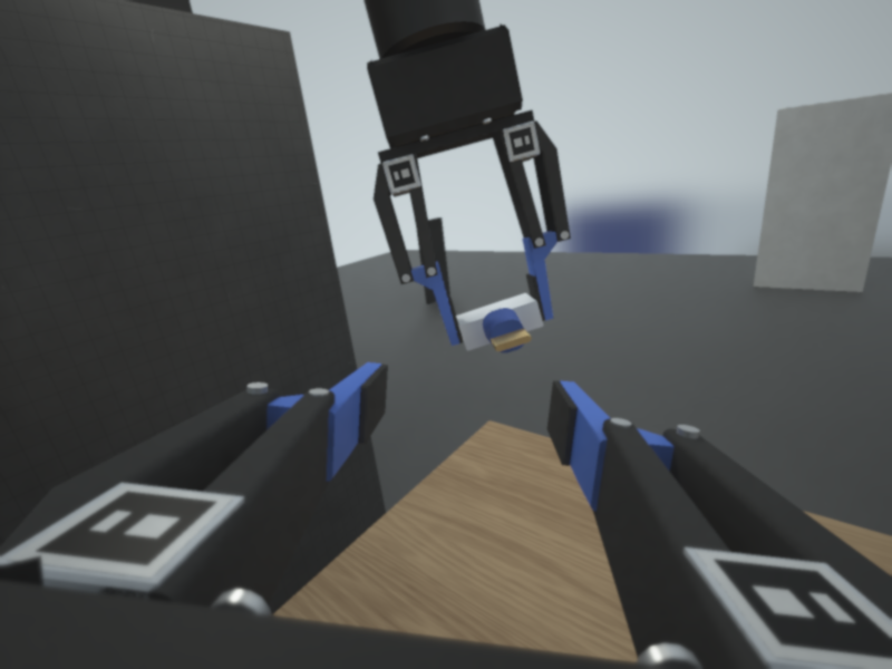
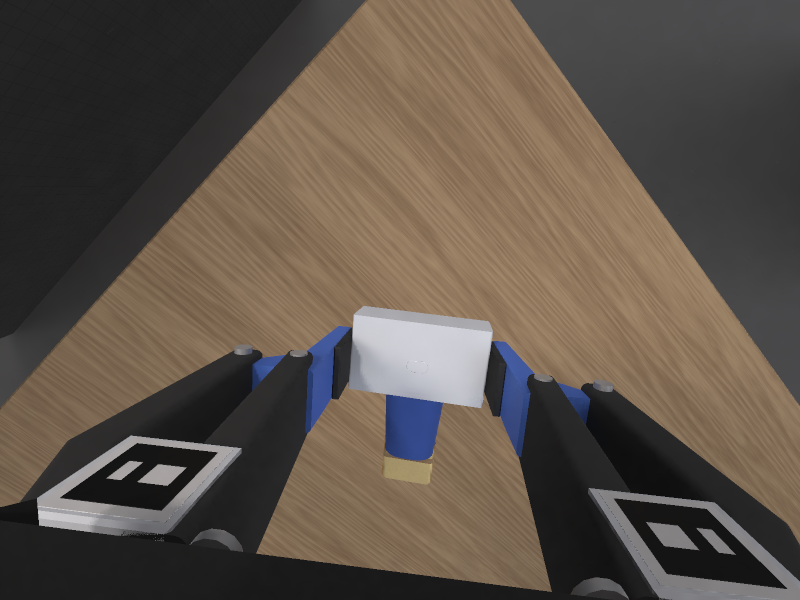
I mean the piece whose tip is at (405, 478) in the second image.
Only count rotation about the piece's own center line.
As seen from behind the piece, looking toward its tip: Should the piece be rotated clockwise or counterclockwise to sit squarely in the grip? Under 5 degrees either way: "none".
none
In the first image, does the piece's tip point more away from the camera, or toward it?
toward
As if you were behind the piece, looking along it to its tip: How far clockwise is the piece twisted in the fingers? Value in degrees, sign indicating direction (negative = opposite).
+3.4
